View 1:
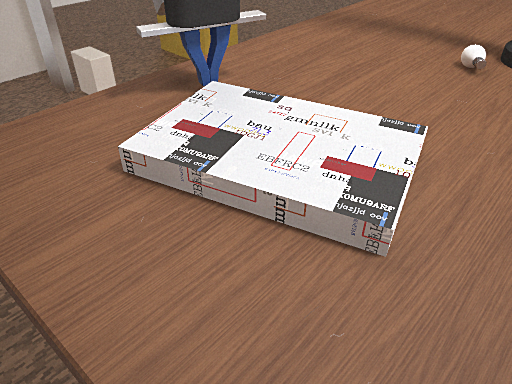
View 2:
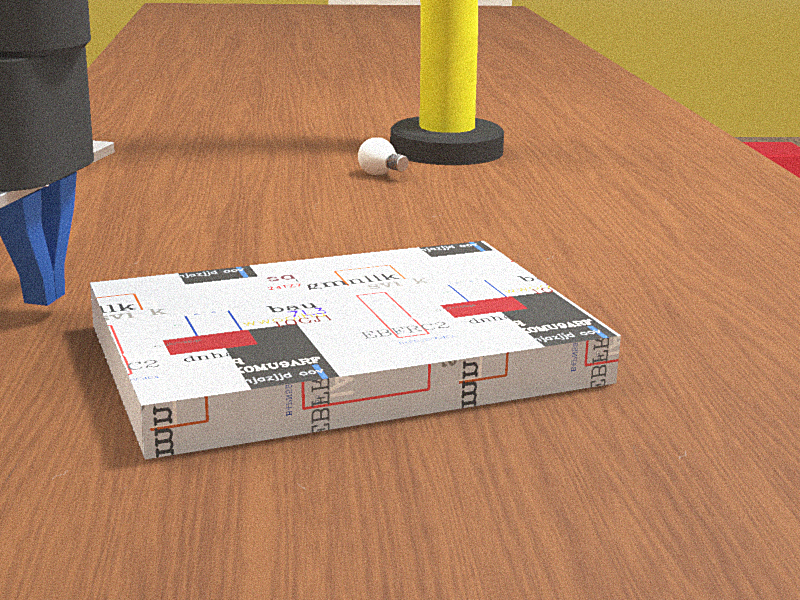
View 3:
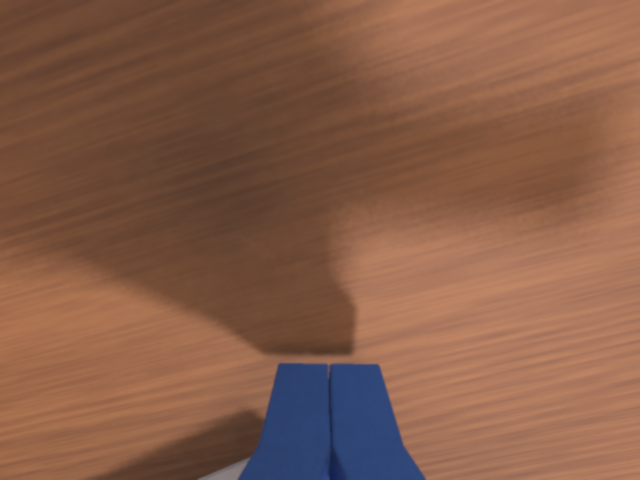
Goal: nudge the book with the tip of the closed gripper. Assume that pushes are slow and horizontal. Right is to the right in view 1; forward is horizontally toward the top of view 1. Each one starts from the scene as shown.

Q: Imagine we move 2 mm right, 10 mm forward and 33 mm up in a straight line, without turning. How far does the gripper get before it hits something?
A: All the way

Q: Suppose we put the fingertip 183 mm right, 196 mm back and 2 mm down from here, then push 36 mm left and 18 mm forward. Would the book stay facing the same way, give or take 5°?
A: Yes

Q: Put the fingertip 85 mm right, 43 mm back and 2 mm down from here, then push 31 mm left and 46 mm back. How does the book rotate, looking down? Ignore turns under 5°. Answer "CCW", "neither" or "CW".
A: CCW

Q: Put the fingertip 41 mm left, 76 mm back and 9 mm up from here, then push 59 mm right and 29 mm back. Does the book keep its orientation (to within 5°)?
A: Yes.

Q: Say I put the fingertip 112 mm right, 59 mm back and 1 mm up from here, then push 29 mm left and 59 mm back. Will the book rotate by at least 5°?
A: No.

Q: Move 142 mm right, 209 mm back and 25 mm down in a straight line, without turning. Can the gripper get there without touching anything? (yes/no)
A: no

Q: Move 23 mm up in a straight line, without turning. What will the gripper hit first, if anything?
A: Nothing

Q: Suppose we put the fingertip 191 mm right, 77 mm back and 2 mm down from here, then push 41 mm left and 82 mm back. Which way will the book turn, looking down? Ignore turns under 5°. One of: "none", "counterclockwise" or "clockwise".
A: clockwise

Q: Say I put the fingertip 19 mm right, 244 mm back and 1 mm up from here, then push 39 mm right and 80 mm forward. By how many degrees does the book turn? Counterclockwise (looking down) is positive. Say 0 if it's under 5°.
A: 0
